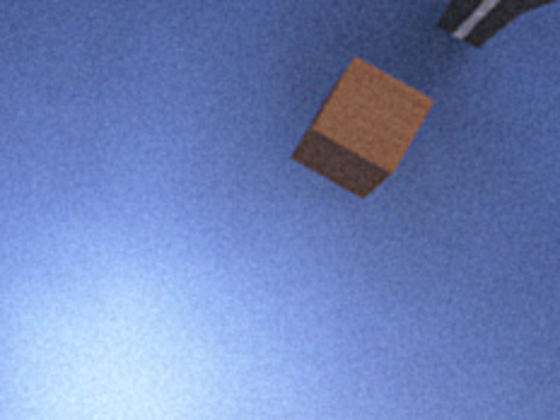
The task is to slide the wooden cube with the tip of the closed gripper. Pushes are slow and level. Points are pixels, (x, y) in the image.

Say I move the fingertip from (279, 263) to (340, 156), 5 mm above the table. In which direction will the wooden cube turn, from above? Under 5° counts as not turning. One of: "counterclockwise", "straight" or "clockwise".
straight
